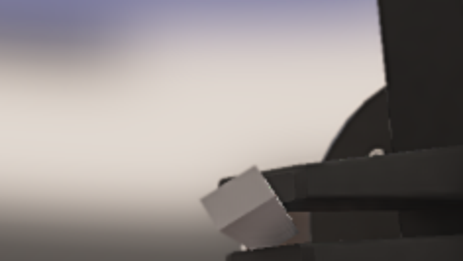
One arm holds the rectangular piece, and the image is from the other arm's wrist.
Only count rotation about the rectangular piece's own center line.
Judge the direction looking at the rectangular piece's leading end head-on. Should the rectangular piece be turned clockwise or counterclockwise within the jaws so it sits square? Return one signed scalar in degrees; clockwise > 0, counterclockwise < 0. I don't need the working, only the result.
25

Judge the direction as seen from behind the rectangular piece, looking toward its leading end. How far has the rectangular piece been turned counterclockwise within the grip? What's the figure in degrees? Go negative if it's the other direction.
-25
